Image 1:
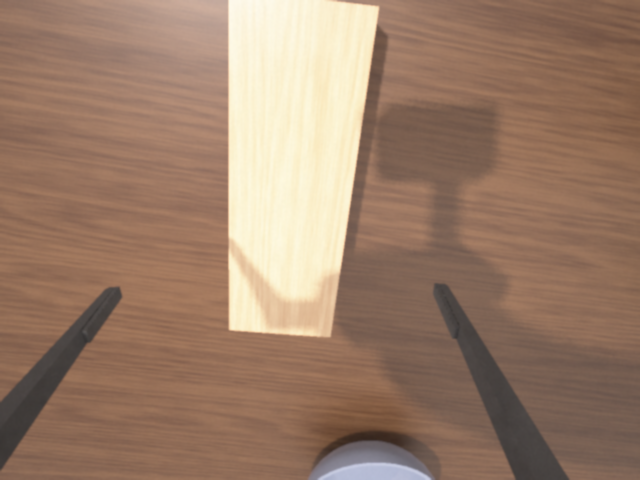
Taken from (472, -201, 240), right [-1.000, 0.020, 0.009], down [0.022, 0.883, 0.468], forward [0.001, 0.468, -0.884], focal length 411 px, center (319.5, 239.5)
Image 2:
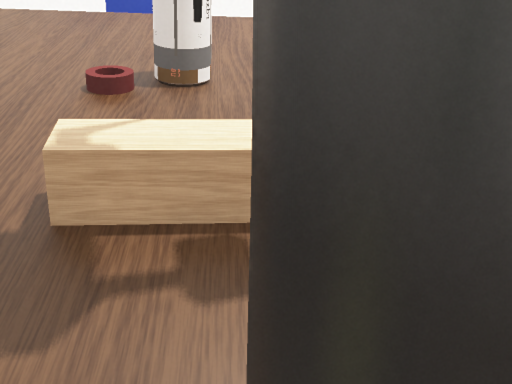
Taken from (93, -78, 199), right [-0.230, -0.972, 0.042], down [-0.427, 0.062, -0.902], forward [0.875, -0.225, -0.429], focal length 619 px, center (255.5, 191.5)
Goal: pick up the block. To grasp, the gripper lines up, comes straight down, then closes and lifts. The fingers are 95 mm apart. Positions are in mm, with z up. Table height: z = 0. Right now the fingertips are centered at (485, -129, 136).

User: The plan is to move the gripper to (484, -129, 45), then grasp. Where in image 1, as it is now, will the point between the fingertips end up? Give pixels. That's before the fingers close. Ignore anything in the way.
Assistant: (295, 185)

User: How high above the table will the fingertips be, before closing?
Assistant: 45 mm

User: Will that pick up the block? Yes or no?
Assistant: Yes

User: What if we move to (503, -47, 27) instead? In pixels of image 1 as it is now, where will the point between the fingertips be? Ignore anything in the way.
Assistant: (273, 297)

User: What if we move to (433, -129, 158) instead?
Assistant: (473, 332)
